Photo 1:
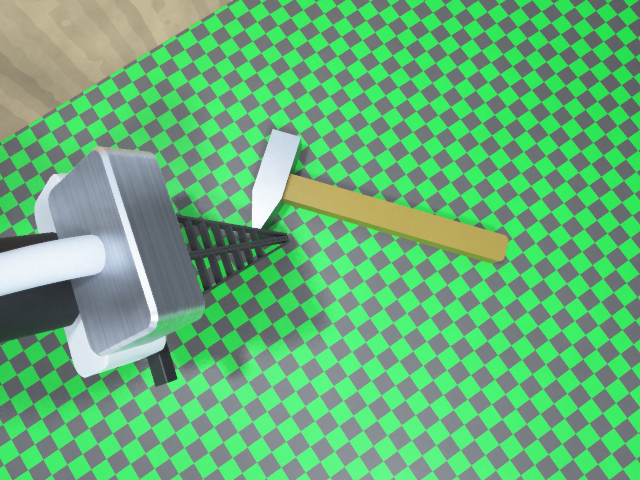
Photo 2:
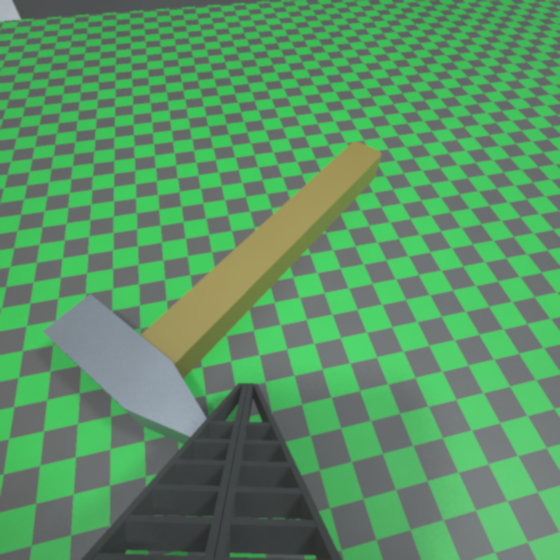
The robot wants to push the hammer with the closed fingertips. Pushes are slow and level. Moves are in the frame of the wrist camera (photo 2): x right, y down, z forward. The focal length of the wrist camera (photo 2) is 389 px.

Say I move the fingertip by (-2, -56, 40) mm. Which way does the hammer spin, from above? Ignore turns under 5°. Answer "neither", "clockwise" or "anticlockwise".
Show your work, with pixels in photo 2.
The push goes from (247, 390) to (250, 240).
In photo 2, it goes mostly up.
The center of mass is at (153, 353).
The push's line passes right of the center of mass.
Pushing up, right of the center of mass, turns it counterclockwise.
Answer: anticlockwise
